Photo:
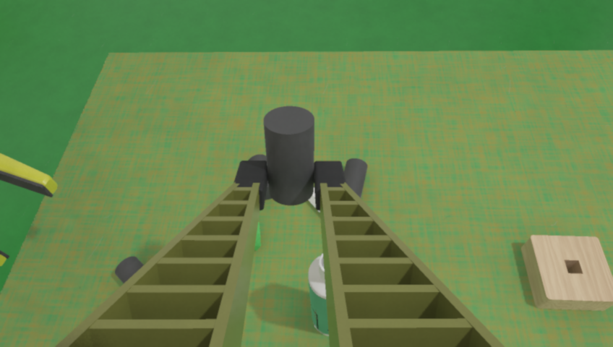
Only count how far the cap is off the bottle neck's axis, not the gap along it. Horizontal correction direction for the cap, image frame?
right
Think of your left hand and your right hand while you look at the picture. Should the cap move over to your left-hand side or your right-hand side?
It should move over to the right-hand side.
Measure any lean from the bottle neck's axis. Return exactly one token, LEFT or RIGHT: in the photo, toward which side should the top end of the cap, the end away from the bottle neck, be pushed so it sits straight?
LEFT
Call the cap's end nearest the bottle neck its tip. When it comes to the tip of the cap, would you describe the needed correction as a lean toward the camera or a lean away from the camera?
Away
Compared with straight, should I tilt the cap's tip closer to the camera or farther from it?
Farther from the camera.
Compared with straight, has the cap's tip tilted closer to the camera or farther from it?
Closer to the camera.
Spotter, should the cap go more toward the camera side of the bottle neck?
Yes
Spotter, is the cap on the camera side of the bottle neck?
No
